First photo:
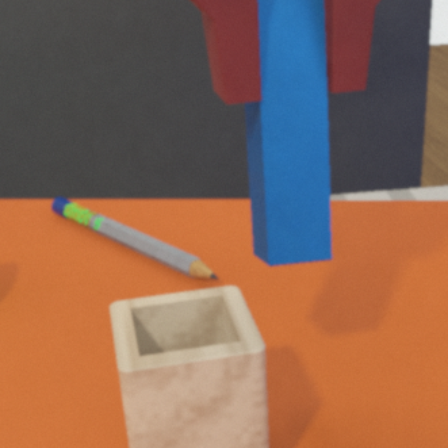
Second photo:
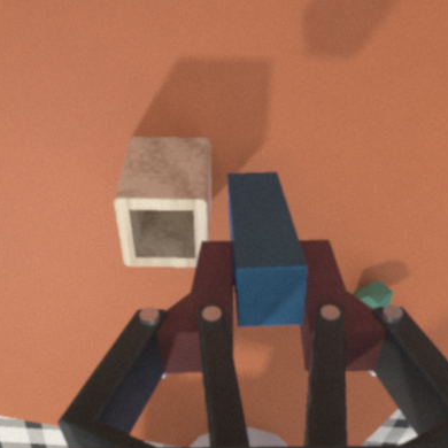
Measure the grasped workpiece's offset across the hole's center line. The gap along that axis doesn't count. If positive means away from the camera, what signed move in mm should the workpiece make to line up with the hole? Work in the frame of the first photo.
-27.5 mm

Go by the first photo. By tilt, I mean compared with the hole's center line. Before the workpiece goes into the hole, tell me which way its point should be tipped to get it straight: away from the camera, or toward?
Away

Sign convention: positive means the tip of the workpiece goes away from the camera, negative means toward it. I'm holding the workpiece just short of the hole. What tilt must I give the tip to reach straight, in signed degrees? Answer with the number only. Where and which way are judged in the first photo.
14

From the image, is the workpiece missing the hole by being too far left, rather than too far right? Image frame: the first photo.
No

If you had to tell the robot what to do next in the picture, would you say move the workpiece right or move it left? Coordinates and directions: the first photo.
I'd say move it left.

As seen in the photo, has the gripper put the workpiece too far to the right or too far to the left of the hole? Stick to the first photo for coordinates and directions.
It has put it too far to the right.
